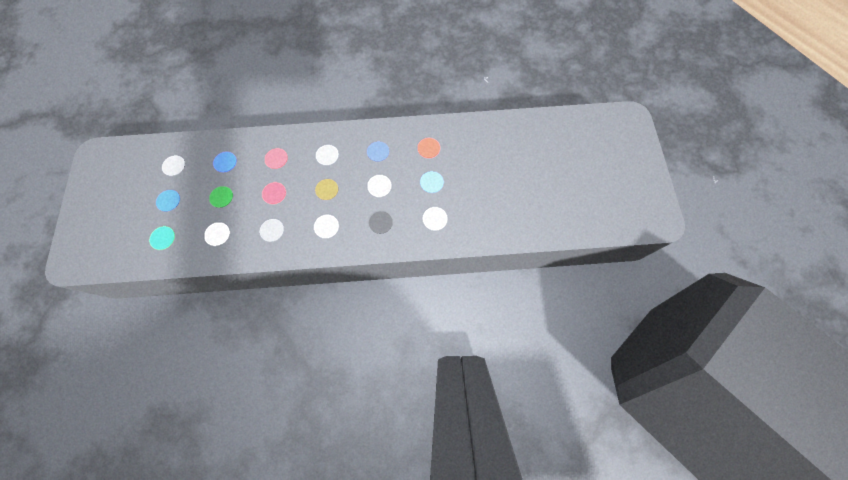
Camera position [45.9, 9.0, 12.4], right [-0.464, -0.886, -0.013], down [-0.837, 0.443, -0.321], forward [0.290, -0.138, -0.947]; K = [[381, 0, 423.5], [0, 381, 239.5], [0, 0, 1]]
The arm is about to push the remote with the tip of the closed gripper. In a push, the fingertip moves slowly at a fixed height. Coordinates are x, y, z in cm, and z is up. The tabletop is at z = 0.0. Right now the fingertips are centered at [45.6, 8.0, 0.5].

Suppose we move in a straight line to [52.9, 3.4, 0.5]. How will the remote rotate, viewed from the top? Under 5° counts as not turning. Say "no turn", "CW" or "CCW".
CCW

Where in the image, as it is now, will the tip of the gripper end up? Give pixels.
[473, 117]

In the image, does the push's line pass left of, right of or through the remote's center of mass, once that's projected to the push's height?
Right of it
